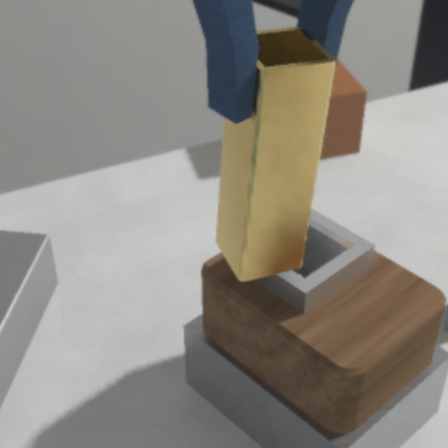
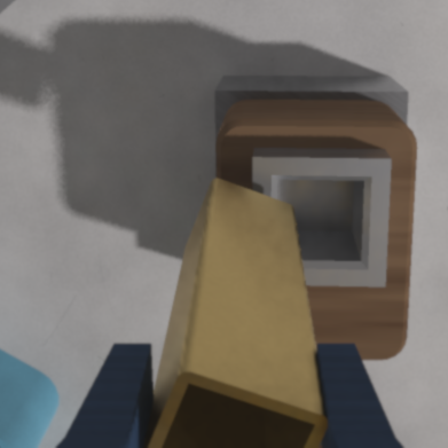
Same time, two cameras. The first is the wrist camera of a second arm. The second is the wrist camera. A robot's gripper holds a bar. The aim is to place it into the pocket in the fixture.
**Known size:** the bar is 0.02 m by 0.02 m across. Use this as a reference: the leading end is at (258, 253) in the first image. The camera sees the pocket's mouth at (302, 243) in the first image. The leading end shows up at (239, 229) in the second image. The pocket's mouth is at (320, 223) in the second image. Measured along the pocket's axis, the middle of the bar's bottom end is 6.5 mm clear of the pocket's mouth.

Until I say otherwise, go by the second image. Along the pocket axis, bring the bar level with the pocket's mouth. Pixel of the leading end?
(240, 219)
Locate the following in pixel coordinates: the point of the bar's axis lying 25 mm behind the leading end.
(236, 287)
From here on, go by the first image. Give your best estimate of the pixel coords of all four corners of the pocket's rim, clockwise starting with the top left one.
(255, 242), (300, 215), (348, 244), (304, 274)
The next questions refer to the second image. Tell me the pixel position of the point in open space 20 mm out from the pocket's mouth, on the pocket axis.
(326, 260)
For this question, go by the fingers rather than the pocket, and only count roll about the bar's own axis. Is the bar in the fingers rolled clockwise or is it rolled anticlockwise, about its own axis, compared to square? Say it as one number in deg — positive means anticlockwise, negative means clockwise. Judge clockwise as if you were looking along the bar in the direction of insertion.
-21.0
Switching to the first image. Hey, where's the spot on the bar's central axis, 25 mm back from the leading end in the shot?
(266, 183)
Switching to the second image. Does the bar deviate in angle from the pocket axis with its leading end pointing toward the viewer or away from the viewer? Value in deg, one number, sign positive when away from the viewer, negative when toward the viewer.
-3.1
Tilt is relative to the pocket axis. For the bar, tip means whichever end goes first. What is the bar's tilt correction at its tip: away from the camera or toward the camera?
The tip needs 3.1° away from the camera.
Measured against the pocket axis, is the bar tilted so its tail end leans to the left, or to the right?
Right
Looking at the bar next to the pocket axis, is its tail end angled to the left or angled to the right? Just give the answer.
Right
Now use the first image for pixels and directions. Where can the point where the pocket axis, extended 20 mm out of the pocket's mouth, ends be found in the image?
(306, 191)
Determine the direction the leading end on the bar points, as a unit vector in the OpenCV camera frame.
[-0.07, 0.78, 0.63]
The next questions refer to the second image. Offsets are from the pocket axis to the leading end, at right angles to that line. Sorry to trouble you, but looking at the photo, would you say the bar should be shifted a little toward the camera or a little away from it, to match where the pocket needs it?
away
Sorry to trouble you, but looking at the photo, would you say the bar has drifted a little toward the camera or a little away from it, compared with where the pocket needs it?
toward
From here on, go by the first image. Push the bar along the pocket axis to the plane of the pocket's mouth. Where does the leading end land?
(257, 270)
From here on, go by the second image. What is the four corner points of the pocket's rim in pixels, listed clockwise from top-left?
(277, 181), (365, 182), (362, 264), (276, 262)
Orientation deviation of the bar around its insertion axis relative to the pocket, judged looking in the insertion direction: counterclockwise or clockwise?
clockwise
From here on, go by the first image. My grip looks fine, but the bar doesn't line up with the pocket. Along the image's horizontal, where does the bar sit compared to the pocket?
To the left of it.
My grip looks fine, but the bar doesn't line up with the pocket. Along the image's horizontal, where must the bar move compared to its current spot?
To the right of it.
